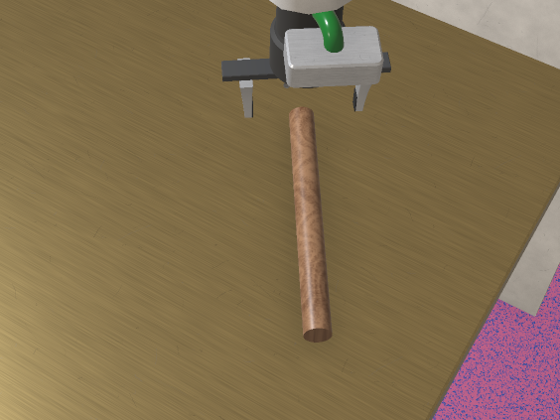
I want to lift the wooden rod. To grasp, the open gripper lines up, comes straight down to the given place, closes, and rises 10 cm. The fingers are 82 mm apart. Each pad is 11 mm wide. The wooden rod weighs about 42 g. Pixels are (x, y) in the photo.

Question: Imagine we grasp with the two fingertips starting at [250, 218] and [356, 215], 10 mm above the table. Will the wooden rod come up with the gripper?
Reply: Yes
